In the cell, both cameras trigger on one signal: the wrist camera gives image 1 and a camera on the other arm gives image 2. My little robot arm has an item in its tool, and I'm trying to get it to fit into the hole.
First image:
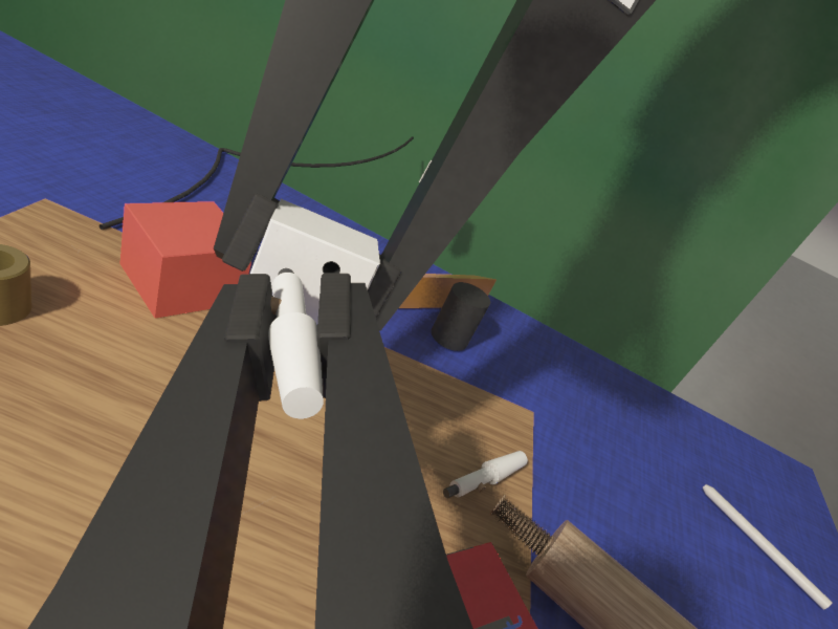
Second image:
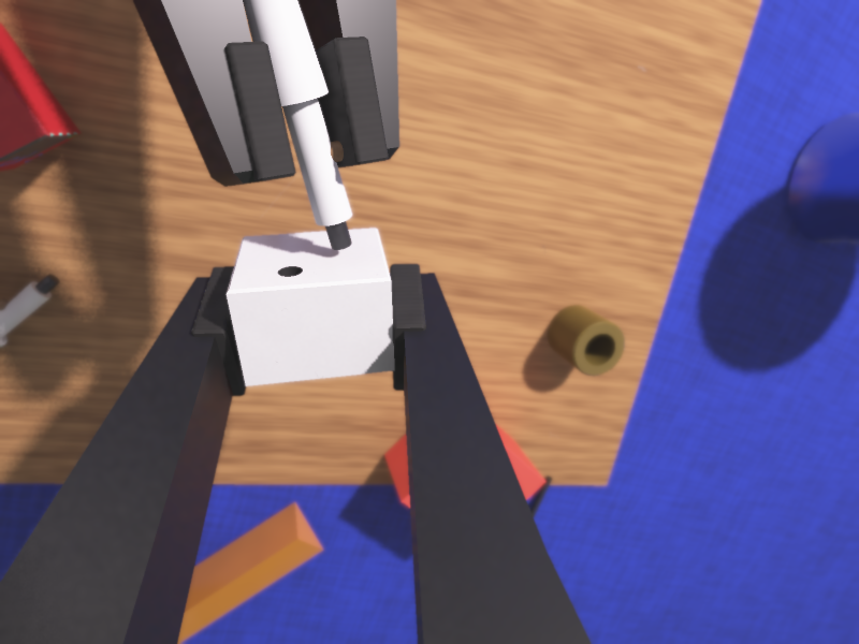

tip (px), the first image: x=286, y=275
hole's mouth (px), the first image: x=331, y=269
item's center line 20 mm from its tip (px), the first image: x=291, y=317
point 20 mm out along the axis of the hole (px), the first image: x=327, y=303
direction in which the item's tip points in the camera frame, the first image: [-0.26, -0.50, 0.82]
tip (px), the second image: x=341, y=245
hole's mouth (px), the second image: x=290, y=271
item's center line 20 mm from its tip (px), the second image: x=310, y=138
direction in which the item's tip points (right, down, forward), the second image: [0.19, 0.84, 0.51]
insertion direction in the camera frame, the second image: [0.00, 0.86, 0.51]
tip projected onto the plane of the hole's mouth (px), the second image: x=342, y=256
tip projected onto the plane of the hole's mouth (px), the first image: x=287, y=271
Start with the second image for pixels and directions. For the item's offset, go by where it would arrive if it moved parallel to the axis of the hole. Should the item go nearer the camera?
Yes
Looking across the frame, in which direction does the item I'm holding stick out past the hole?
To the right.
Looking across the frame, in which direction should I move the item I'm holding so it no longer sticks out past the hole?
To the left.
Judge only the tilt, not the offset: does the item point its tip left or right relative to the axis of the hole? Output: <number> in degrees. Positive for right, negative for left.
11
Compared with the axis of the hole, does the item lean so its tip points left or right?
right
